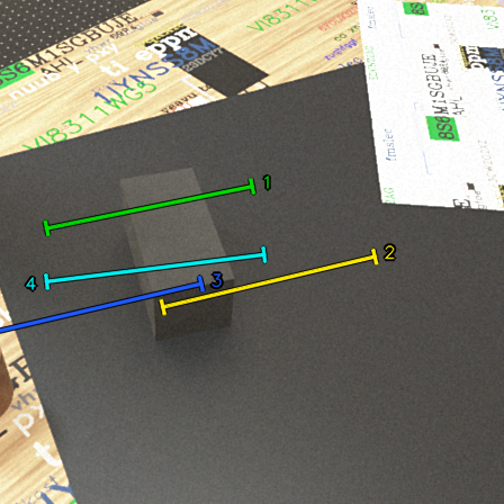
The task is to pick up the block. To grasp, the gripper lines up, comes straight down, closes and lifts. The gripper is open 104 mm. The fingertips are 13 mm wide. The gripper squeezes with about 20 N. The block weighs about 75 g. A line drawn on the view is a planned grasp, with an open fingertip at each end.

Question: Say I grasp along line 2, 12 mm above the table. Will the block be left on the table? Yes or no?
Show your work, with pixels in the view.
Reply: Open fingertips: [162, 307] and [374, 256]
Way in: a finger hits the block at [153, 267].
Answer: Yes
